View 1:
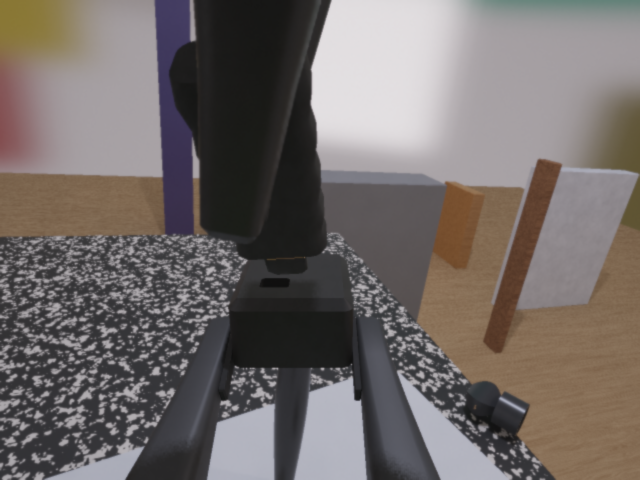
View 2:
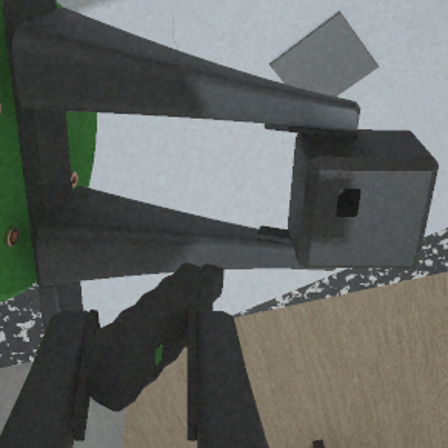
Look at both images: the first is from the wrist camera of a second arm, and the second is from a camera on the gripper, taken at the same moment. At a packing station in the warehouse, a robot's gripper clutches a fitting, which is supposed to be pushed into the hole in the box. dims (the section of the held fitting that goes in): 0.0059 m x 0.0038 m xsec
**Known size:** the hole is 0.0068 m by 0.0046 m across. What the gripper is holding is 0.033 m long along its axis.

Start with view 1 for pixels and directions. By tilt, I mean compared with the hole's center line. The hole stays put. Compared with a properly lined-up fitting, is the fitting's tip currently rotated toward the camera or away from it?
The tip is rotated 31.7° away from the camera.
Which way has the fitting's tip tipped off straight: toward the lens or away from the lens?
Away from the lens, by 31.7°.
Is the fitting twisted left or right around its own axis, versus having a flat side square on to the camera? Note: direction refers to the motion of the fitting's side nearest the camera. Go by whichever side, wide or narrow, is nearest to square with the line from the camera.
Left
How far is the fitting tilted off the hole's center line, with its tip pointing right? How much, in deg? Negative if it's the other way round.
+7.2
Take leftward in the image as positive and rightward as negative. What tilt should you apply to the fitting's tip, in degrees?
7.2°
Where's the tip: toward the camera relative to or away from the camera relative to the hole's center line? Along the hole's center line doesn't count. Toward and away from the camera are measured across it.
Toward
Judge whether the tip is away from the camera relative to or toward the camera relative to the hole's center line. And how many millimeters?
Toward, 28.3 mm
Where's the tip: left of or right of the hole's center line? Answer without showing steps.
Right
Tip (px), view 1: [289, 266]
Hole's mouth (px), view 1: [274, 282]
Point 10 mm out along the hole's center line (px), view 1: [272, 242]
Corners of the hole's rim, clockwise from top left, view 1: [261, 278], [290, 278], [288, 287], [258, 287]
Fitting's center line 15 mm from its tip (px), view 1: [273, 200]
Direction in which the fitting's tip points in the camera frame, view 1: [0.07, 0.58, 0.81]
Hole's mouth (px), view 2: [348, 202]
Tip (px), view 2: [217, 275]
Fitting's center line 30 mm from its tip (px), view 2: [117, 364]
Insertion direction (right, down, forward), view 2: [-0.01, -0.45, 0.89]
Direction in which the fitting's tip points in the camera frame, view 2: [0.52, -0.32, 0.79]
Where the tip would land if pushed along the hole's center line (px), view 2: [213, 227]
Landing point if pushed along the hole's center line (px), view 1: [292, 361]
